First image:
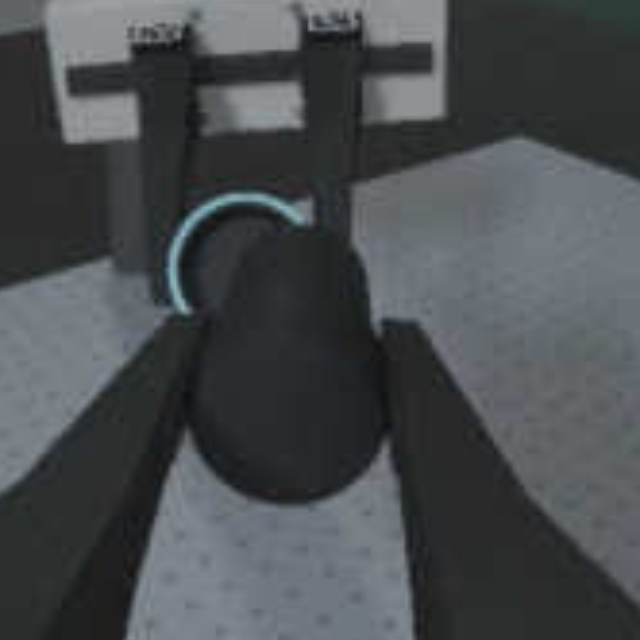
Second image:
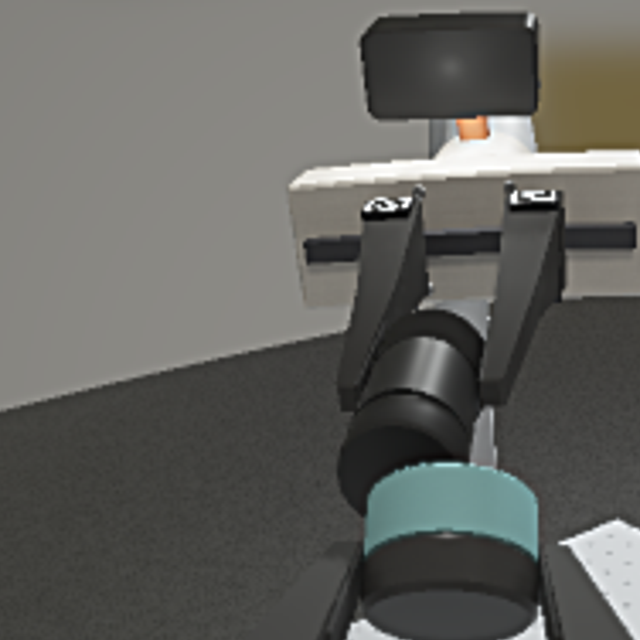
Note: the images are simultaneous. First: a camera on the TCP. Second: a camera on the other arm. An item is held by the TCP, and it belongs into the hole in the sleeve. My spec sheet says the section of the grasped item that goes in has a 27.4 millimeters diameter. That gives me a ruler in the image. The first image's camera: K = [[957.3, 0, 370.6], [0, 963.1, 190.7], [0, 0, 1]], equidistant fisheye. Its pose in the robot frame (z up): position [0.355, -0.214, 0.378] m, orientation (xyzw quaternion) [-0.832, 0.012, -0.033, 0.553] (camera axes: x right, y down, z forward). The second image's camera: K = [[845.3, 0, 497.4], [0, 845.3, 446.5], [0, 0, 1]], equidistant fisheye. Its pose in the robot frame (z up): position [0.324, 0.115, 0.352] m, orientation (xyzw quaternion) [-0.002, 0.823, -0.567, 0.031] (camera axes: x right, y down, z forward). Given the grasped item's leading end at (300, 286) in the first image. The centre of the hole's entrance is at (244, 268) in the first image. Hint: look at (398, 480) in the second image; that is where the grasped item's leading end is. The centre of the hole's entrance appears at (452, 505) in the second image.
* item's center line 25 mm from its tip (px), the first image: (295, 331)
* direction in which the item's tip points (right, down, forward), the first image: [-0.04, -0.23, 0.97]
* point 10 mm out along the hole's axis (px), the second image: (454, 460)
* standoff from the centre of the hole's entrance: 8.6 mm
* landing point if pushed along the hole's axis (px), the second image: (396, 517)
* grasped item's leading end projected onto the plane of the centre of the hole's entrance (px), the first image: (300, 292)
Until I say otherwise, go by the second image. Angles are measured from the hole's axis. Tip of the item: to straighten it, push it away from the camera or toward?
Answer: Away
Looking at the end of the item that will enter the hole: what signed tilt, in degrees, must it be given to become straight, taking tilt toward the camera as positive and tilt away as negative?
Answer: -27°
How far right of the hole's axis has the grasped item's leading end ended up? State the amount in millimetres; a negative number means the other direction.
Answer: -11.0
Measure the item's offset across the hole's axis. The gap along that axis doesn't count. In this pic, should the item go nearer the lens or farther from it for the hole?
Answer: Nearer
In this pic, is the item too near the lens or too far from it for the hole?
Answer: Too far
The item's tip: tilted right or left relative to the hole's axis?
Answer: left
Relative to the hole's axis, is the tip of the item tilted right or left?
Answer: left
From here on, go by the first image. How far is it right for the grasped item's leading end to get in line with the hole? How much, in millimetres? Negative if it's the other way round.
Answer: -12.0
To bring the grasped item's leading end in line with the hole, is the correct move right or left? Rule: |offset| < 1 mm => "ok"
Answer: left
